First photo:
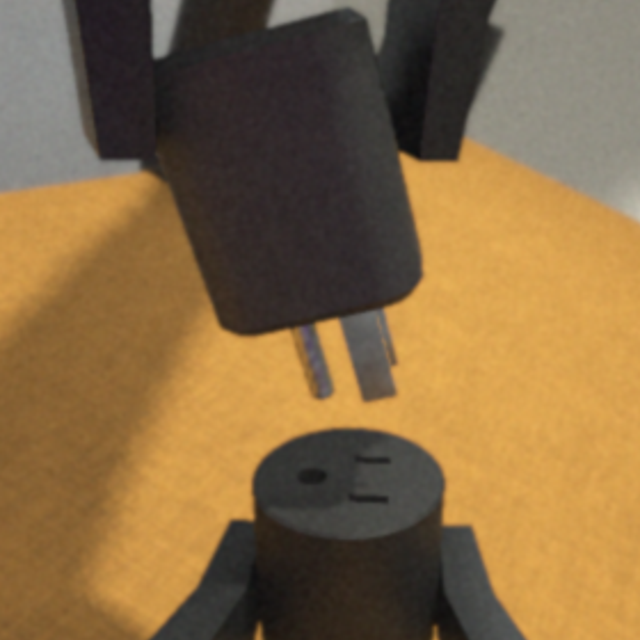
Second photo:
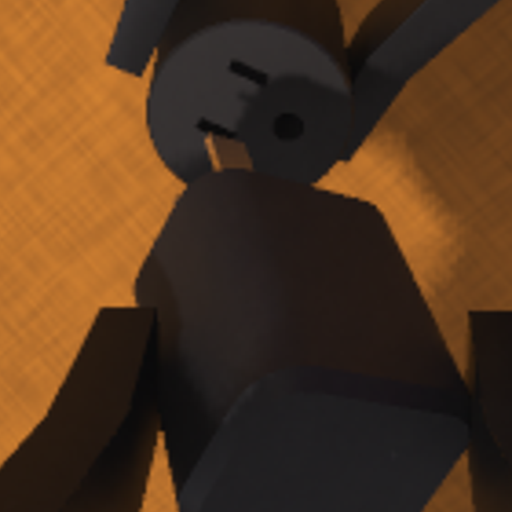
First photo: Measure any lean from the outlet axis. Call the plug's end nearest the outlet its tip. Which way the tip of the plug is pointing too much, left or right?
It points too much to the right.
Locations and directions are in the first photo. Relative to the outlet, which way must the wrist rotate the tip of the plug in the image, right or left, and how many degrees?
Left, 15 degrees
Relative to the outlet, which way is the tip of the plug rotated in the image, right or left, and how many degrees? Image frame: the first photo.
Right, 15 degrees
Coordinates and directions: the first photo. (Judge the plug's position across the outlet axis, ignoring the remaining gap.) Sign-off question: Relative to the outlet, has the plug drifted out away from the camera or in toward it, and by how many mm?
Out away from the camera, 5 mm
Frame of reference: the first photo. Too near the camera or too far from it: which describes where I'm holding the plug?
Too far from it.
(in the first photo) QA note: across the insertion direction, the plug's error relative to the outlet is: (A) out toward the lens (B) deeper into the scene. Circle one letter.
B
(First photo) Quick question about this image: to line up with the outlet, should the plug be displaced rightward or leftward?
It should be displaced leftward.
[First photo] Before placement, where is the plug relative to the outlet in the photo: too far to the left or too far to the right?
It's too far to the right.
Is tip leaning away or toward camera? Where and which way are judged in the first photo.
toward
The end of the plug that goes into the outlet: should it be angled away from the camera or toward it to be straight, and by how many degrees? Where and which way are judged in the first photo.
Away from the camera, 2°
